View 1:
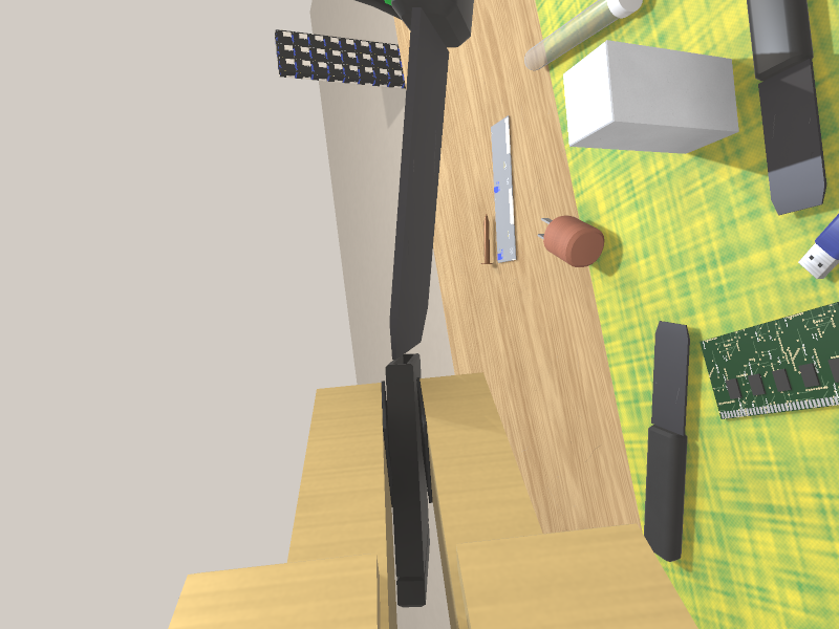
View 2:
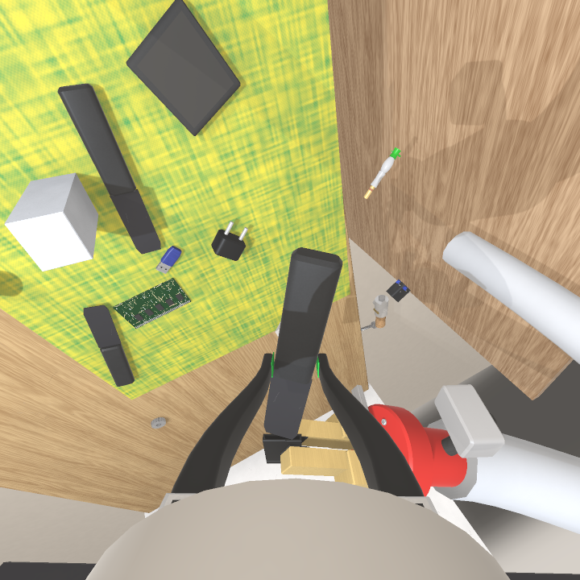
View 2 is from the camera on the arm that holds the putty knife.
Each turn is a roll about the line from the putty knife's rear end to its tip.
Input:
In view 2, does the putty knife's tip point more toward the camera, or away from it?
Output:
Away

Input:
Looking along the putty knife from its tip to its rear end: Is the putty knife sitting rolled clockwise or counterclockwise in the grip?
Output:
Counterclockwise

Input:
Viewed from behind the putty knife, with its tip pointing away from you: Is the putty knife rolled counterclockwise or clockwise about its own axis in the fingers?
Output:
Clockwise

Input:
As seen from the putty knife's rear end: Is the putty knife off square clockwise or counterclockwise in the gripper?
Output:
Clockwise
